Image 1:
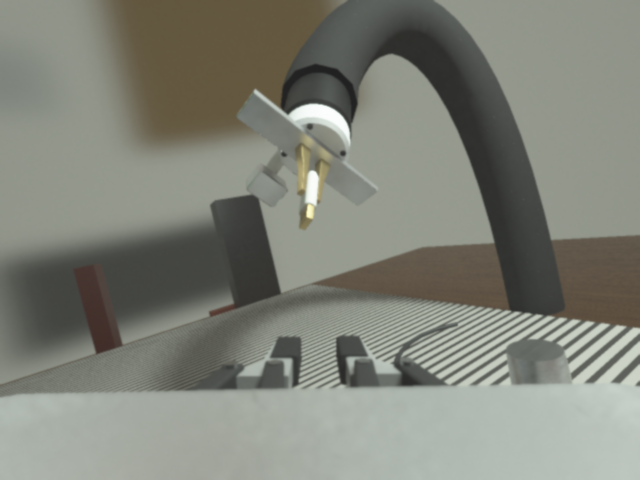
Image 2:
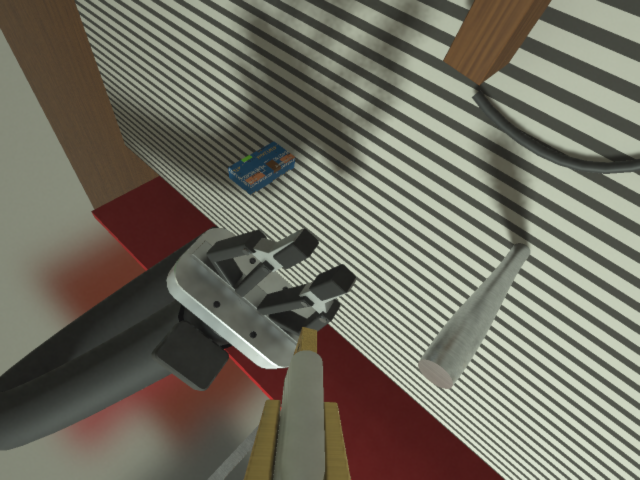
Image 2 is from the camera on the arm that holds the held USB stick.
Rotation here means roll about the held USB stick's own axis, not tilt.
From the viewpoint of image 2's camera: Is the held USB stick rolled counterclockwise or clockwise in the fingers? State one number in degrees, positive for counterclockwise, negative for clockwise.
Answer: -13
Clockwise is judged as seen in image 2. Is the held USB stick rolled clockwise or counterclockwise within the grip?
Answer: clockwise
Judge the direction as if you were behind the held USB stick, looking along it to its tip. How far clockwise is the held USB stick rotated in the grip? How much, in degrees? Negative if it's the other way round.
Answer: 13
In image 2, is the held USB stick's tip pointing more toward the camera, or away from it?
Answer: away
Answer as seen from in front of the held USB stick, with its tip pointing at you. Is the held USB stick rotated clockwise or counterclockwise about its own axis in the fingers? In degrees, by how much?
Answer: 13° counterclockwise
